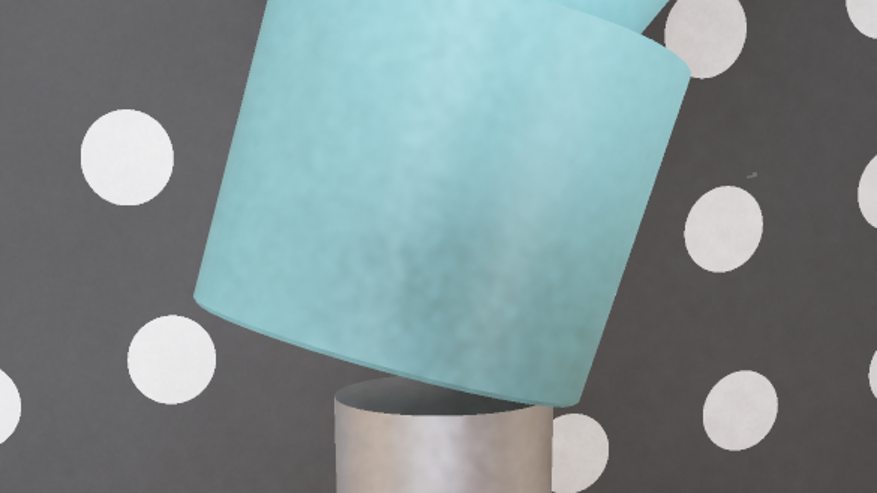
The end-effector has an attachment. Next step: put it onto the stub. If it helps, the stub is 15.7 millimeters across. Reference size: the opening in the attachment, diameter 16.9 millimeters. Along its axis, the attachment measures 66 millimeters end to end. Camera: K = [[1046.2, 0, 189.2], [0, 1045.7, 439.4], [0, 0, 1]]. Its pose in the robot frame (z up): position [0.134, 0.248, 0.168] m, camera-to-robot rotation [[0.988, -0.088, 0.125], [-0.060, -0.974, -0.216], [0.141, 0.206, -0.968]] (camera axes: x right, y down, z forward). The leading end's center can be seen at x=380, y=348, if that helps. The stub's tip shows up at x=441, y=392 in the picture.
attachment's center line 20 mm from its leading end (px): x=470, y=44
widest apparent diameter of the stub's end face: 219 px
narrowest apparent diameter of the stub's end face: 42 px
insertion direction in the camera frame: [0.06, 0.97, 0.23]
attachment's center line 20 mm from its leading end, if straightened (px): x=376, y=34
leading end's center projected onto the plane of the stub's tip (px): x=381, y=412
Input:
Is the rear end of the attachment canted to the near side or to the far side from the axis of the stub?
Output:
far side
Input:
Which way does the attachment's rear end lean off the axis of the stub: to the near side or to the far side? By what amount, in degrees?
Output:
far side, 3.8°
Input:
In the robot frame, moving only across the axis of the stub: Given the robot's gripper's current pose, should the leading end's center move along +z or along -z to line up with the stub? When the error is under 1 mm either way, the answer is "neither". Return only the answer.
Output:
-z
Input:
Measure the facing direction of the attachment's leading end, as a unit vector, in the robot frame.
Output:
[-0.30, -0.95, -0.06]
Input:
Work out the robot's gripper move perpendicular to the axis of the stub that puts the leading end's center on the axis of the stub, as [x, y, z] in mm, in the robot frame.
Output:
[6.1, 0.1, -4.7]
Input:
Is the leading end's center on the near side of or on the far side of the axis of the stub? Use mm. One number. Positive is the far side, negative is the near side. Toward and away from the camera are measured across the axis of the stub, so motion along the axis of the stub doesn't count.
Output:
-6.5
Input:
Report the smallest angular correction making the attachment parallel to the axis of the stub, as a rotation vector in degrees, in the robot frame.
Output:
[-2, 0, 17]
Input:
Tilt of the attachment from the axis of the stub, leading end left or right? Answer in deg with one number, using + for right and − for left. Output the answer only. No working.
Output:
-17.0
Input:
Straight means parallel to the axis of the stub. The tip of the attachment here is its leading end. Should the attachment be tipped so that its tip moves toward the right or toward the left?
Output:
Its tip should move toward the right.
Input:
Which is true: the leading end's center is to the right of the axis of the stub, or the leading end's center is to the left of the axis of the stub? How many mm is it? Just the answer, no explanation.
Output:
left, 4.2 mm
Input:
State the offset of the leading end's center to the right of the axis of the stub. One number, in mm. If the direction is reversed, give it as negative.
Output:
-4.2
